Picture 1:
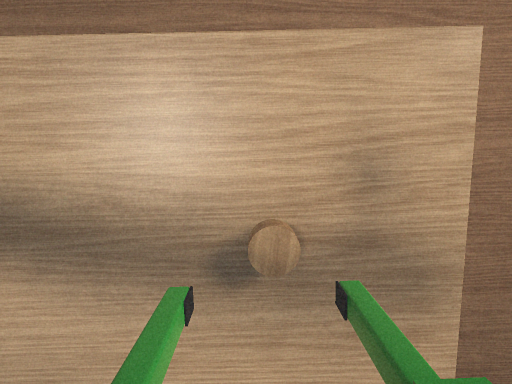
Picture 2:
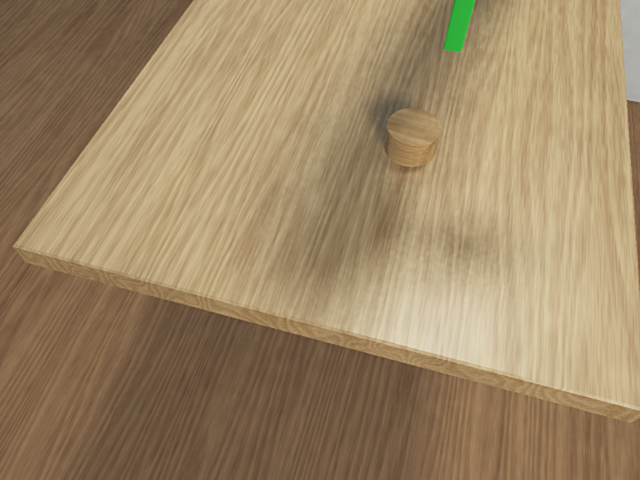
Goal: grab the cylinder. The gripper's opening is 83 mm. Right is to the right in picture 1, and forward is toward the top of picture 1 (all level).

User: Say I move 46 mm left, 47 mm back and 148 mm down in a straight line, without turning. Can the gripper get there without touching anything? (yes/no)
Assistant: no
